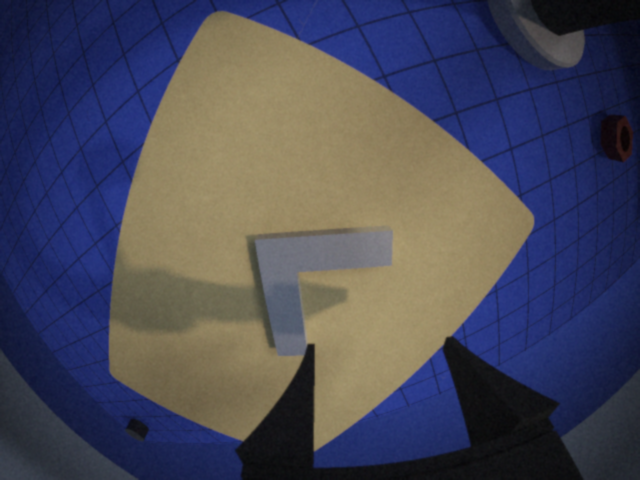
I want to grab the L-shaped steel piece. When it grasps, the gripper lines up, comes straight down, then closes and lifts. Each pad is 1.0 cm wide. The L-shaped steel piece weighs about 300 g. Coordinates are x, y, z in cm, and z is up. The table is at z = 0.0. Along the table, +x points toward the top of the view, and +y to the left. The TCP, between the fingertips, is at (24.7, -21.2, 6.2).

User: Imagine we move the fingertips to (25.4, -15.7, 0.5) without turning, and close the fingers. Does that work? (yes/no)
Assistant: yes

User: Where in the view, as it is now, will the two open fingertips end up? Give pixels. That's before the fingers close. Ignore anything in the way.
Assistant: (236, 280) and (337, 282)

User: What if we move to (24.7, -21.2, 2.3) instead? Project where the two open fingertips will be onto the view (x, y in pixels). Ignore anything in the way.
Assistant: (316, 306) and (422, 303)

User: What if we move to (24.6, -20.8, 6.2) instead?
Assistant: (307, 350) and (437, 343)
